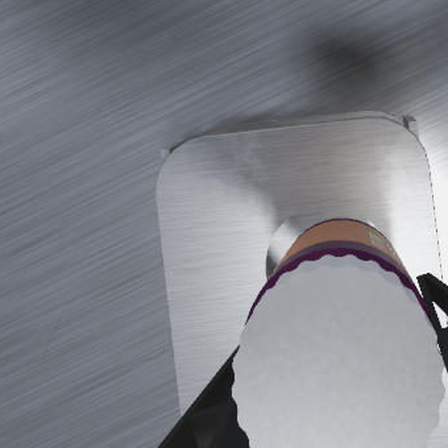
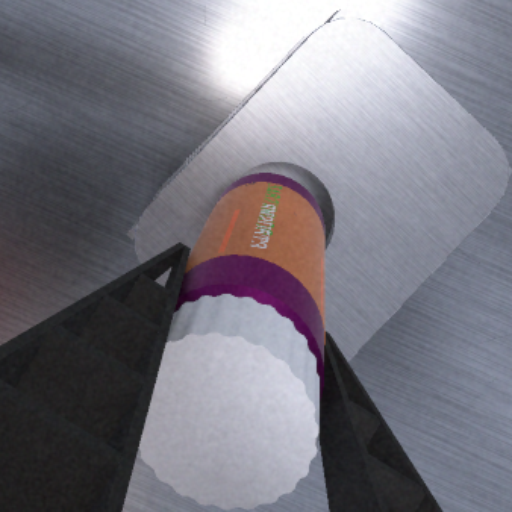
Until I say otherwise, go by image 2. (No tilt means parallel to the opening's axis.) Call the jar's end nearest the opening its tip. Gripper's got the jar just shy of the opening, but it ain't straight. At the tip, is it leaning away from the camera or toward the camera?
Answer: Toward

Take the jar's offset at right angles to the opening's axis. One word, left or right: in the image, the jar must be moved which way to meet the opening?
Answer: right

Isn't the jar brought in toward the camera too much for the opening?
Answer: Yes

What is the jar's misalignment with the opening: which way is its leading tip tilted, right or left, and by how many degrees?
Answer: Right, 9 degrees
